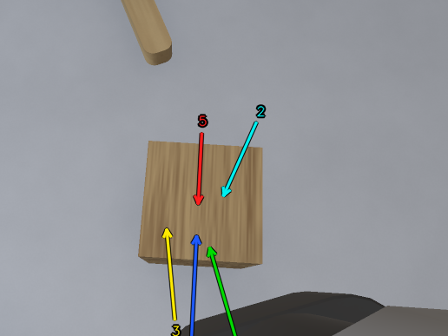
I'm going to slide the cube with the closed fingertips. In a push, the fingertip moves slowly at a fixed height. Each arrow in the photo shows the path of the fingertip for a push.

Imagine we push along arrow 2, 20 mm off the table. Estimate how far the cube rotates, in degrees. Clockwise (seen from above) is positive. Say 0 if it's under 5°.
11
